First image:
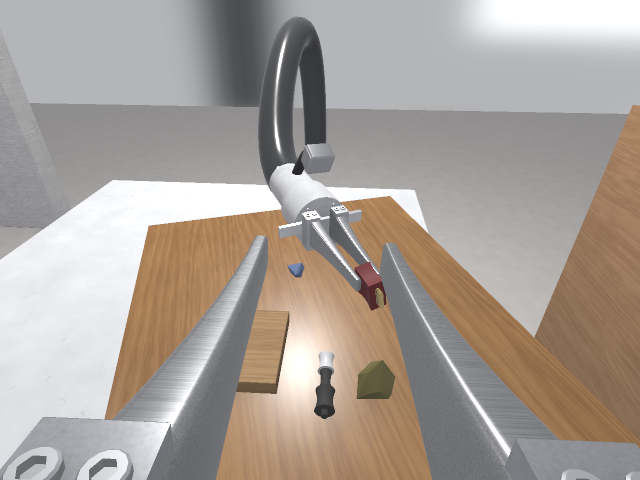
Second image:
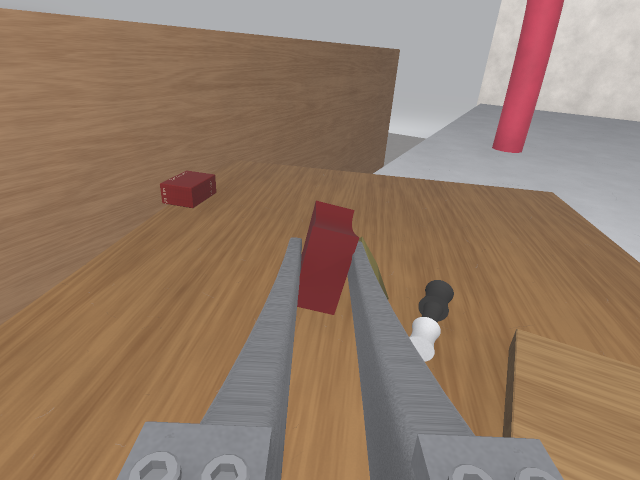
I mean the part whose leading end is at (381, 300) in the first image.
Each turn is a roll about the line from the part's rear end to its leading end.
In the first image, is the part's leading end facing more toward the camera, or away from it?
toward
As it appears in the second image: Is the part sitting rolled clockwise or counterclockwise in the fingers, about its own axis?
clockwise
